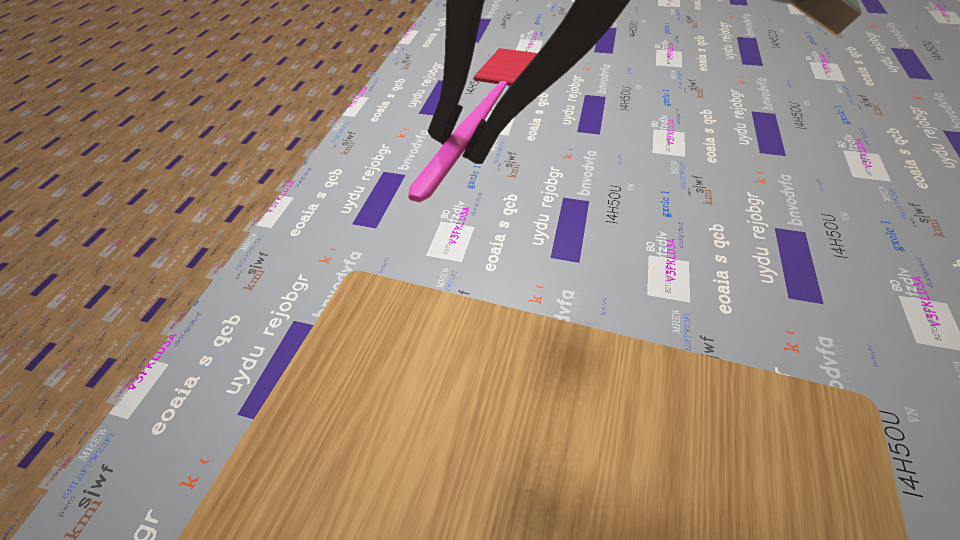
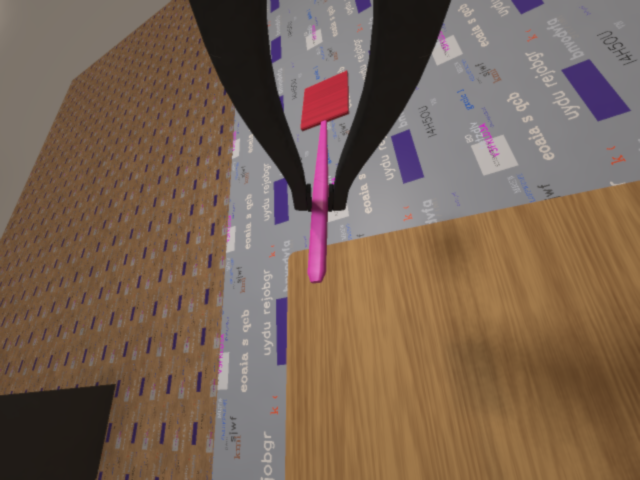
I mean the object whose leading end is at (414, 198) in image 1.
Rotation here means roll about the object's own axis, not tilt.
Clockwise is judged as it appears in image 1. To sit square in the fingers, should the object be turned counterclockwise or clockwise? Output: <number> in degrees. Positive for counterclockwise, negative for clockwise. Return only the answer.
-25.1
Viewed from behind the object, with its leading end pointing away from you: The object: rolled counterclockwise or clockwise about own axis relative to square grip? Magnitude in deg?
25.1° clockwise
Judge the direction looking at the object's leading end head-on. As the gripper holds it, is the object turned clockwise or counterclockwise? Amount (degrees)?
25.1° counterclockwise
